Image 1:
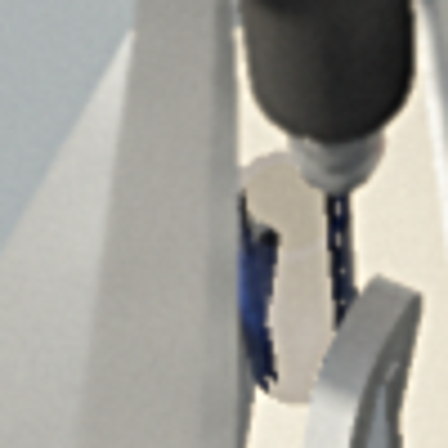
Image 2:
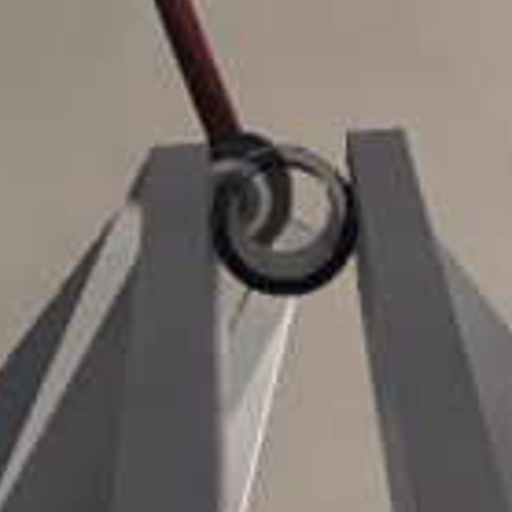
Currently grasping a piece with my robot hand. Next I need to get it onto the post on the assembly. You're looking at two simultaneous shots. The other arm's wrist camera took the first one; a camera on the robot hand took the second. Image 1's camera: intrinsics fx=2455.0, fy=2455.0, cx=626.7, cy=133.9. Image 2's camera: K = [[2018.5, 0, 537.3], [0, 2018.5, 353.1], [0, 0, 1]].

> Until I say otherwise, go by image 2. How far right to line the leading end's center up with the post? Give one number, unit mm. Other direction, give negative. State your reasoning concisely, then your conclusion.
Leading end at [283, 205], post at [229, 202]
Gap along the axis ≈ 12.7 mm
Pushed straight on, it lands at [283, 200]
Its miss has a component of 54.1 px right
Scale that way ≈ 10.61 px/mm
Offset = 54.1 / 10.61 = 5.1 mm
So: -5.1
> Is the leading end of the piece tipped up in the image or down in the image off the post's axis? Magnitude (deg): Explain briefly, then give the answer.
Leading end at [283, 205]
30 mm back along its center line: [284, 221]
If it were straight, that would be at [284, 221]
The difference has a component of 0.0 px down in the image
At about 13.44 px/mm, that's 0.0 / 13.44 = 0.0 mm
Its tail end leans asin(0.0 / 30) = 0° that way
So: 0 degrees
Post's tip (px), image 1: [338, 160]
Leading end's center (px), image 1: [287, 205]
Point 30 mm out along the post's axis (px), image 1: [348, 308]
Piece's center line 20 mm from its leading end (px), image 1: [298, 299]
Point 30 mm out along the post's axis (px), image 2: [220, 216]
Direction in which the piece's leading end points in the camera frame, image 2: [-0.13, -0.11, 0.99]
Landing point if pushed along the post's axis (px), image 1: [279, 137]
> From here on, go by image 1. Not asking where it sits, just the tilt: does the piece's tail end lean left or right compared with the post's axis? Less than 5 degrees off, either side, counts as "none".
none
